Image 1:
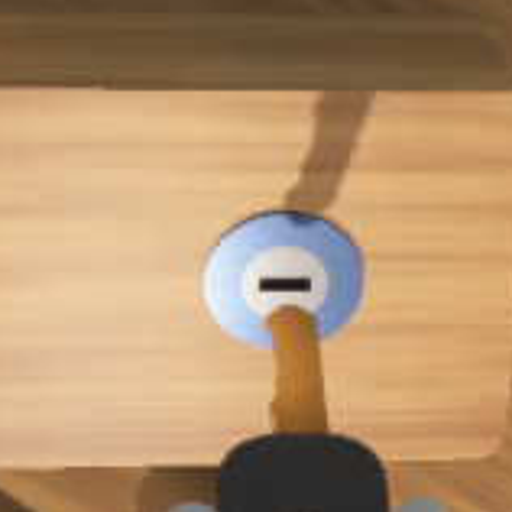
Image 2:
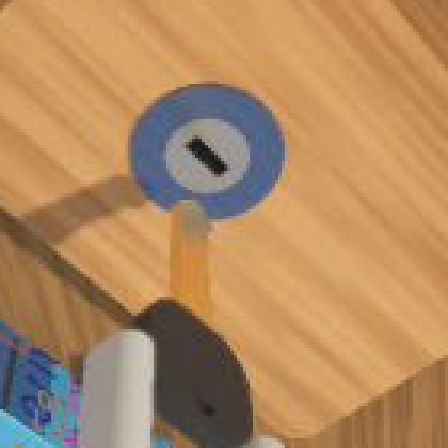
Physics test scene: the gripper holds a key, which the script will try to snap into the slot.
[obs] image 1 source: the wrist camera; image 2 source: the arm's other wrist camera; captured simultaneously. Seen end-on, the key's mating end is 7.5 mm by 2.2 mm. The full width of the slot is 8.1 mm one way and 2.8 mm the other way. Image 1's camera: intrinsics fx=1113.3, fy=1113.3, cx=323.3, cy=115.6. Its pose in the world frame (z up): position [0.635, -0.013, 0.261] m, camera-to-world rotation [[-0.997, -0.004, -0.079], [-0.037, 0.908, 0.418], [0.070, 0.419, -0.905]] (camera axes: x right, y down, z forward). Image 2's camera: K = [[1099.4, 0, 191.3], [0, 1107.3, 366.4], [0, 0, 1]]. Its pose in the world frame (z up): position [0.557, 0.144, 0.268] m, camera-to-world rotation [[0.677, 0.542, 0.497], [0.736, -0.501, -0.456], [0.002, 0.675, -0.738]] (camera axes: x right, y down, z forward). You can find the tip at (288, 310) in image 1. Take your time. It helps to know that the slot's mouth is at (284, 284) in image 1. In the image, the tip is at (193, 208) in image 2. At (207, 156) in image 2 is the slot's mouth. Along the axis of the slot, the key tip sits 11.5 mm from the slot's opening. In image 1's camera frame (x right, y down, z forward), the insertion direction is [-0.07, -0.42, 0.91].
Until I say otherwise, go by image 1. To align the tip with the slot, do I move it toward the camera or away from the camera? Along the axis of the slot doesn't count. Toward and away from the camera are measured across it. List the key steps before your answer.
Image 1: tip at (288, 310), slot at (284, 284)
Image 2: tip at (193, 208), slot at (207, 156)
Let g be the gap along the axis, d the offset away from image 1's camera, and s the offset to the right in image 1
s ≈ 0.4 mm
In image 1 it looks 3.8 mm out along the axis: 0.55 g + 0.83 d = 3.8
In image 2 it looks 7.6 mm out along the axis: 0.53 g - 0.61 d - 0.59 s = 7.6
Solving: g = 11.4 mm, d = -3.0 mm
So: Away
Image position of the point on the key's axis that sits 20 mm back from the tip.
(295, 401)
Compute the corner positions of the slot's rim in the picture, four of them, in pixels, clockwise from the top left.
(258, 276), (311, 276), (310, 291), (258, 291)
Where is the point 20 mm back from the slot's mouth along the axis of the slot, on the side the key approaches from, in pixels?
(290, 364)
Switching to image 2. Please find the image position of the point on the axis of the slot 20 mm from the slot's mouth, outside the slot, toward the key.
(209, 230)
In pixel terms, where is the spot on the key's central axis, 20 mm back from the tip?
(193, 290)
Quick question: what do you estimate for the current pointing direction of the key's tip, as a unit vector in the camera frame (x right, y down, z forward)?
[0.00, -0.67, 0.74]
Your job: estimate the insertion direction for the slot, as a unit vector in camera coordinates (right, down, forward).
[0.00, -0.67, 0.74]
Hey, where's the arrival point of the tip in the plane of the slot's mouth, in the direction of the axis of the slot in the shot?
(192, 167)
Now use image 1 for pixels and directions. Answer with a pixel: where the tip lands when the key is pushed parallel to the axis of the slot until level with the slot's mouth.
(285, 267)
